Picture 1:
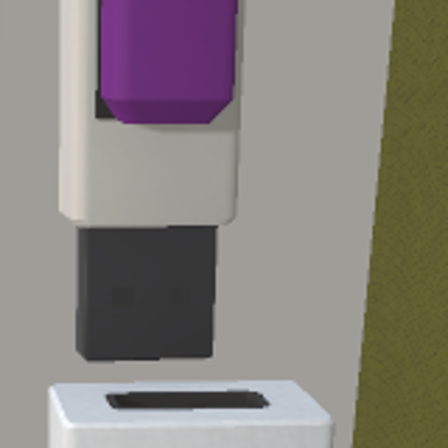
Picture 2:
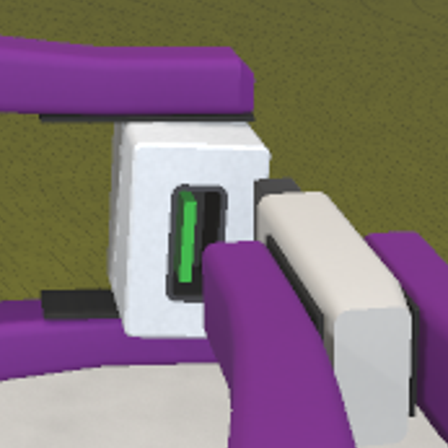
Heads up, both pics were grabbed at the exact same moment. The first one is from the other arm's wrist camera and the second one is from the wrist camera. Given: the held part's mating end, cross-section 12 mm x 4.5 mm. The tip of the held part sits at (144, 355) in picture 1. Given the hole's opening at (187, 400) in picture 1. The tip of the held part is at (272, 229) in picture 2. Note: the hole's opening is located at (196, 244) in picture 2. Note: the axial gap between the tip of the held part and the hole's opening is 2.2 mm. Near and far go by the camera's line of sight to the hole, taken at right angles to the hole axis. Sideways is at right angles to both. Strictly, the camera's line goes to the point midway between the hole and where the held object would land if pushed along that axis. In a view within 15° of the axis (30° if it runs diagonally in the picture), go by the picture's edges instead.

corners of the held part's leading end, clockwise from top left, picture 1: (75, 352), (201, 349), (213, 358), (84, 362)
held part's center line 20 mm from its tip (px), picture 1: (149, 125)
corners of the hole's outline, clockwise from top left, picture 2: (178, 190), (222, 192), (214, 296), (171, 295)
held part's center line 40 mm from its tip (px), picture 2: (350, 346)
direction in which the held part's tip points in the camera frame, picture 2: [-0.13, -0.40, 0.91]
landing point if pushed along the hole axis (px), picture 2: (269, 224)
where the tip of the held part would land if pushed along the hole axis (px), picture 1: (143, 380)

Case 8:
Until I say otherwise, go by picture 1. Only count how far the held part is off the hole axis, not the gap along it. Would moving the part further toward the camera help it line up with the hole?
Yes

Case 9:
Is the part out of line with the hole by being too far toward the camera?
No

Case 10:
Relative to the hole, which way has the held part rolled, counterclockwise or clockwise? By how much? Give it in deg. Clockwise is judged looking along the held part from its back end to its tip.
counterclockwise, 5°

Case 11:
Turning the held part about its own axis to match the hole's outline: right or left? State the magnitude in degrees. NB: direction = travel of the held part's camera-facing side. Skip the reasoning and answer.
left, 5°

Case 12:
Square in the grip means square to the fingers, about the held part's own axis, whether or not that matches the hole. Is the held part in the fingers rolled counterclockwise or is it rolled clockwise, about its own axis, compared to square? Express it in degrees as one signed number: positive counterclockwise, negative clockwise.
0

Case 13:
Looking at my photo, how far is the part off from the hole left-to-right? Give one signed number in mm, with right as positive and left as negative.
-4.0 mm

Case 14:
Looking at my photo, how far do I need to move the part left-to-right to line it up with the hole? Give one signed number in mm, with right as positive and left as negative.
+4.0 mm
